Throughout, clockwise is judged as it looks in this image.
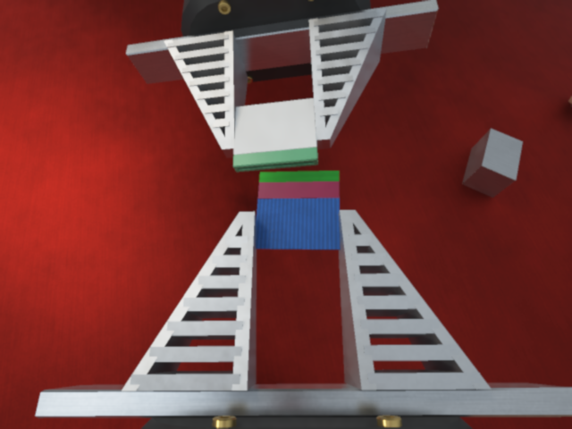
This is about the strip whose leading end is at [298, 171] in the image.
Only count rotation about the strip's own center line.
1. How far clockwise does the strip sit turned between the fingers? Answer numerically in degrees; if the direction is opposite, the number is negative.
-6
